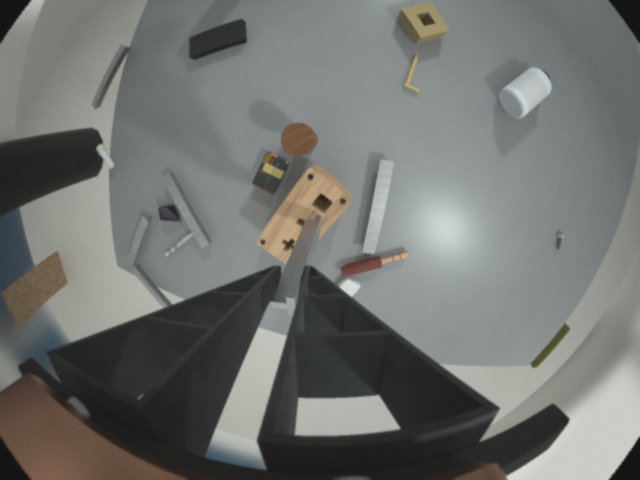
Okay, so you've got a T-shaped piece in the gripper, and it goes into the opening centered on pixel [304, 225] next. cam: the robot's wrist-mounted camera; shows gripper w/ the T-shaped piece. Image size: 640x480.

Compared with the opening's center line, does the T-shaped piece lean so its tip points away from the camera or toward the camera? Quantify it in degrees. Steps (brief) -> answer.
If it were straight, the T-shaped piece would be seen about 21° from end-on
It's seen about 28° from end-on
Its rear end leans 28 - 21 = 7° away from the camera, so its tip points toward the camera
Answer: toward, 7 degrees

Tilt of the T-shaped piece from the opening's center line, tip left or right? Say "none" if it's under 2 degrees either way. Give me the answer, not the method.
right

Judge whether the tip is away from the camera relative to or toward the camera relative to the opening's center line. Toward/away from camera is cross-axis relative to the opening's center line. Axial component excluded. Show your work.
Tip at (313, 222), opening at (304, 225)
Gap along the axis ≈ 3.0 mm
Pushed straight in, it lands at (314, 220)
Its miss has a component of 7.1 px toward the camera
Scale that way ≈ 1.17 px/mm
Offset = 7.1 / 1.17 = 6.1 mm
Answer: toward

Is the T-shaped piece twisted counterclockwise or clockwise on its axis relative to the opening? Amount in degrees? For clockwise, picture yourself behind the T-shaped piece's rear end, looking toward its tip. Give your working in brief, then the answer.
Across its tip, its midline runs from (306, 221) to (321, 222)
Matched to the opening, that would run from (307, 217) to (319, 226)
So it's rolled about 37° counterclockwise
Answer: counterclockwise, 37 degrees

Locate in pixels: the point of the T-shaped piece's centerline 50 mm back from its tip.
(299, 259)

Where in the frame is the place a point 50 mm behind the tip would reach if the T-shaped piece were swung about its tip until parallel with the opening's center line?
(306, 251)
